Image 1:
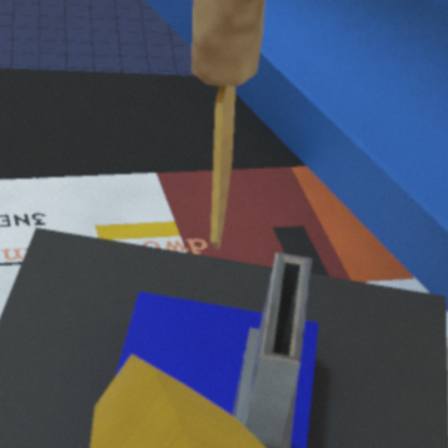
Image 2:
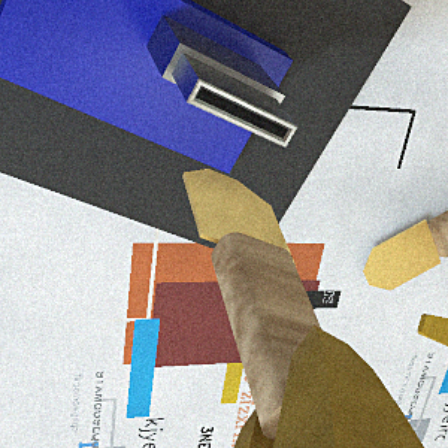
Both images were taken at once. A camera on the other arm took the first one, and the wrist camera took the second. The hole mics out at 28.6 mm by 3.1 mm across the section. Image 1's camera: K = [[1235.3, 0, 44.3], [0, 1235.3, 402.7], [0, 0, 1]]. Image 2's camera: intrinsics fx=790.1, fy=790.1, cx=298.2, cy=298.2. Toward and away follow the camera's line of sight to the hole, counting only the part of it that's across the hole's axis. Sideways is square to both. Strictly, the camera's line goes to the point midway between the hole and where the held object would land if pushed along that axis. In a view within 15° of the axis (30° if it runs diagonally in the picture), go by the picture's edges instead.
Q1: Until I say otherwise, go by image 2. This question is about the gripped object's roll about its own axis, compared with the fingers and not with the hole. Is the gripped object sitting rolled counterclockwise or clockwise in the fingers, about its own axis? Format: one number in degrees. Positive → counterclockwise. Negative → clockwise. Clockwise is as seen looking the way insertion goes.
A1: 2
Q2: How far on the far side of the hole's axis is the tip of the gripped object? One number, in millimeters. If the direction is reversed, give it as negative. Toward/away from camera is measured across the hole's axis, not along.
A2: 6.1
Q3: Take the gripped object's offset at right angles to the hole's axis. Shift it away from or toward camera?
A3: Toward
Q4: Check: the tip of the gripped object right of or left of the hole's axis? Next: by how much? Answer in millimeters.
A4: Left, 13.6 mm
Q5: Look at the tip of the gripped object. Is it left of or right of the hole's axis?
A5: Left
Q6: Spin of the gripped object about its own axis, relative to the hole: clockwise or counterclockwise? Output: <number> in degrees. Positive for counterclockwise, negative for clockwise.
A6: 1
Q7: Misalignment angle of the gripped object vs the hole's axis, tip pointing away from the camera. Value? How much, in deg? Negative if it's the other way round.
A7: -4
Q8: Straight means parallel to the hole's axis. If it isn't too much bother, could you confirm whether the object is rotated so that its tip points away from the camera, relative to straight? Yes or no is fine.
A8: No
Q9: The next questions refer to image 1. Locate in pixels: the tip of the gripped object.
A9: [220, 235]
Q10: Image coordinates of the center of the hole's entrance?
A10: [287, 304]
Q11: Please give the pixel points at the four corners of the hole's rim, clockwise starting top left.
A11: [285, 258], [301, 261], [290, 353], [273, 350]
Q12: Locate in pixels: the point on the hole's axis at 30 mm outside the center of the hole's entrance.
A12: [319, 168]
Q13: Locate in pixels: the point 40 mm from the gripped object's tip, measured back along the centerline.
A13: [228, 33]
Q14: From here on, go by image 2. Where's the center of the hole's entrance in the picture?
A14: [244, 115]
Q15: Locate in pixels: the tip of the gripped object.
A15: [222, 175]
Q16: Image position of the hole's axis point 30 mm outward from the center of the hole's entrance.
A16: [275, 162]
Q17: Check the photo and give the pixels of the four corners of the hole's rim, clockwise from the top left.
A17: [202, 89], [289, 130], [283, 139], [196, 99]
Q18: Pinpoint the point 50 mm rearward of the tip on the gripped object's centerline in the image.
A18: [264, 293]
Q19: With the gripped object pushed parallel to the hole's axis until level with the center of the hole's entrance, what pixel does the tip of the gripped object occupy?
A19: [212, 157]
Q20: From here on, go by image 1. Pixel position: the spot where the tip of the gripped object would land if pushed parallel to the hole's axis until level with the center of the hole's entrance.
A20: [211, 284]
